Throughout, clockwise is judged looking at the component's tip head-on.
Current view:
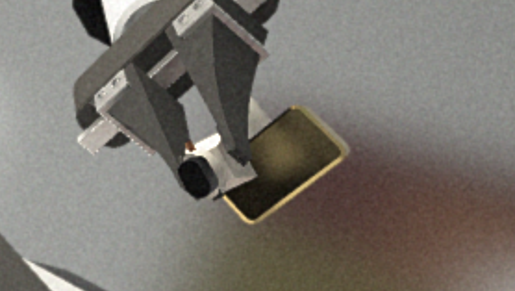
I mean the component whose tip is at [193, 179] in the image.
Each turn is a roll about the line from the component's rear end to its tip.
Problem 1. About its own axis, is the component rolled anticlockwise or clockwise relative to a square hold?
Clockwise
